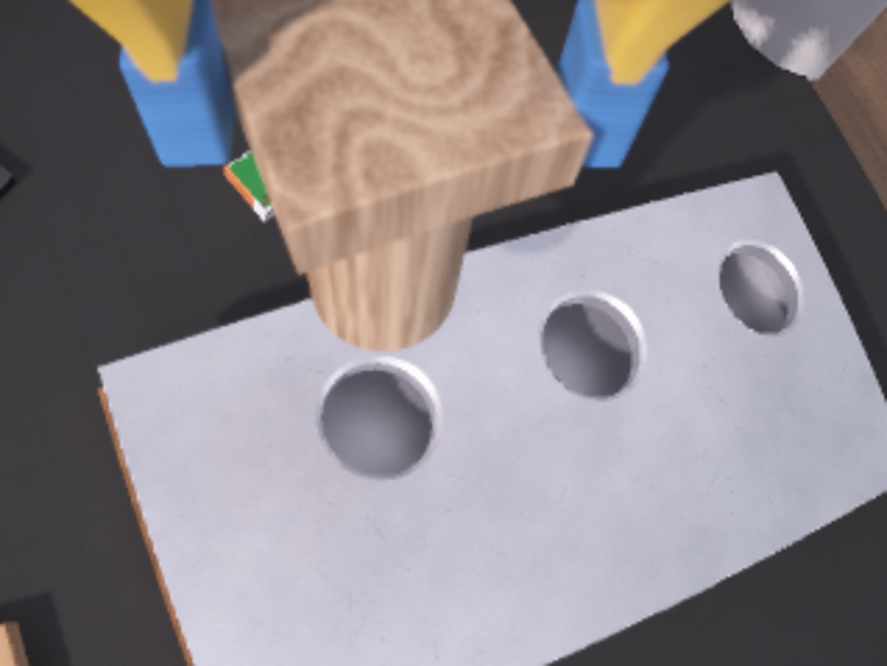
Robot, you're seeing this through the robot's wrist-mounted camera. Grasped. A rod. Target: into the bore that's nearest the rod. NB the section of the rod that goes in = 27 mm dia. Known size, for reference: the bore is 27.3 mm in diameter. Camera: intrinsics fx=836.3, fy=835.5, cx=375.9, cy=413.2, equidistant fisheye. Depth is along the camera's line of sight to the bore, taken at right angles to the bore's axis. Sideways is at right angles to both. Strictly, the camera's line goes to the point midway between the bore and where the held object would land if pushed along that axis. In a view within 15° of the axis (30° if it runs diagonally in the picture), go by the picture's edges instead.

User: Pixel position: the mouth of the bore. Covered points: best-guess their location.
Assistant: (380,417)

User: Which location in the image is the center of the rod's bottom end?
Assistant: (383,283)

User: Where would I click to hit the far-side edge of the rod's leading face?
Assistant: (410,224)

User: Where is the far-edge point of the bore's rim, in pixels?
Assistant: (402,366)

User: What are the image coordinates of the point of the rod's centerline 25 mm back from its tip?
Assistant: (384,219)

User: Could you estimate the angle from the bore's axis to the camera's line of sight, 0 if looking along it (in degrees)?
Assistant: 16°

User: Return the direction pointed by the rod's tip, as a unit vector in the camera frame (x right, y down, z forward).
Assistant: [0.00, 0.26, 0.97]

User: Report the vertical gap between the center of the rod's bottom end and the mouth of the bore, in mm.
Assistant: 45.0 mm

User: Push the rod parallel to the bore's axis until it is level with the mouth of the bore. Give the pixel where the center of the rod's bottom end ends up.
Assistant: (357,357)

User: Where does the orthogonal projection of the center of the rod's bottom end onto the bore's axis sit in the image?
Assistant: (413,357)

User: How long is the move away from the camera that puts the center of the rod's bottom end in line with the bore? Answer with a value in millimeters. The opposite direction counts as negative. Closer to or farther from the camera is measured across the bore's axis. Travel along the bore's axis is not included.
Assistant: -11.1

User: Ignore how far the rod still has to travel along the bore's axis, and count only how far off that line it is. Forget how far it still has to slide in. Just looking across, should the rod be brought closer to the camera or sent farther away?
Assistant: closer

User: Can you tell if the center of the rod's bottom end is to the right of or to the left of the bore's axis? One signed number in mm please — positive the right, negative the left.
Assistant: -10.6

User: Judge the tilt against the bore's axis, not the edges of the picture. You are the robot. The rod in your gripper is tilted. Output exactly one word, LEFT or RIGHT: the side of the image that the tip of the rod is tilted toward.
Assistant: RIGHT

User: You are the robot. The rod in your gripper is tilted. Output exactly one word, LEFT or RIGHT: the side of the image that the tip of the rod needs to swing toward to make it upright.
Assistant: LEFT
